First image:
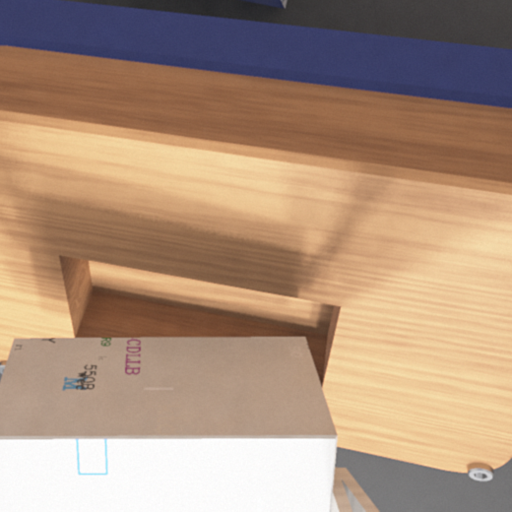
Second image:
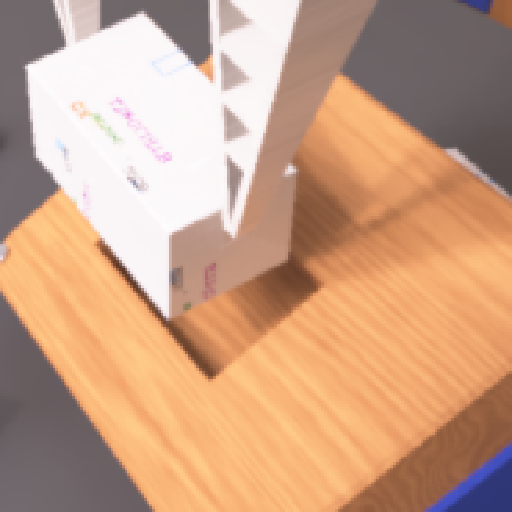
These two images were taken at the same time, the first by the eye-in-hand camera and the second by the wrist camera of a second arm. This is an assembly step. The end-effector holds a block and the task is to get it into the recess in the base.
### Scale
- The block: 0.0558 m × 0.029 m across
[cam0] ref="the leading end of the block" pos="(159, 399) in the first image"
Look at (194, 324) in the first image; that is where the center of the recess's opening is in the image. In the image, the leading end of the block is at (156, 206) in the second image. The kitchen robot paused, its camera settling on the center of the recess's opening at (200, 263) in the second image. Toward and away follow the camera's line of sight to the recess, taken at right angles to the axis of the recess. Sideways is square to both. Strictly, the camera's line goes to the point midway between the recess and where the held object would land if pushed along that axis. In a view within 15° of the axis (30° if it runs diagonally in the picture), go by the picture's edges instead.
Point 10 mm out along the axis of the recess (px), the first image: (184, 364)
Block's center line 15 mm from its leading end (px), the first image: (160, 452)
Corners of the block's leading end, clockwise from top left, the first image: (14, 336), (304, 335), (296, 457), (24, 458)
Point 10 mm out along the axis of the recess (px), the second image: (179, 238)
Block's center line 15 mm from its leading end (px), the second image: (155, 159)
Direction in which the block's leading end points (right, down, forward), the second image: [0.13, 0.58, 0.80]
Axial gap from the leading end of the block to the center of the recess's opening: 19.1 mm
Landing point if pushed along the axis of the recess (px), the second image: (196, 254)
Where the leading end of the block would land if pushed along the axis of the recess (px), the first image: (181, 319)
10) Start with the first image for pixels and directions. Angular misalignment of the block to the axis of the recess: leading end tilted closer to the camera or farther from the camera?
Farther
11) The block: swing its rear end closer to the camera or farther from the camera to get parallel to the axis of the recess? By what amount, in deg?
26 degrees farther
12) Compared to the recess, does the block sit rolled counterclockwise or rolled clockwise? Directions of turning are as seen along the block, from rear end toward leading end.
Counterclockwise
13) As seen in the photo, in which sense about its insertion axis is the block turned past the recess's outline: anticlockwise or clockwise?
anticlockwise
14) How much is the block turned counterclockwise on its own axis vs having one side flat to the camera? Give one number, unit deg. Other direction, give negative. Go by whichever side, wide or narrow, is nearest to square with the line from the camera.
0
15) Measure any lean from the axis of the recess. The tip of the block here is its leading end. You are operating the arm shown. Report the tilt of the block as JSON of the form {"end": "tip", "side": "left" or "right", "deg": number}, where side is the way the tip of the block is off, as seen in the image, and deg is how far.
{"end": "tip", "side": "left", "deg": 10}
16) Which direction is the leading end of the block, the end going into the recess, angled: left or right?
left
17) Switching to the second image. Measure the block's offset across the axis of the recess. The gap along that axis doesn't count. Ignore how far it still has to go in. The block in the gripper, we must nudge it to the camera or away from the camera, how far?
To the camera, 2.9 mm.
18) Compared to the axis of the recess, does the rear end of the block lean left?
No
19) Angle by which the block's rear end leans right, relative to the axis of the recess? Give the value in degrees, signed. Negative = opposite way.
24
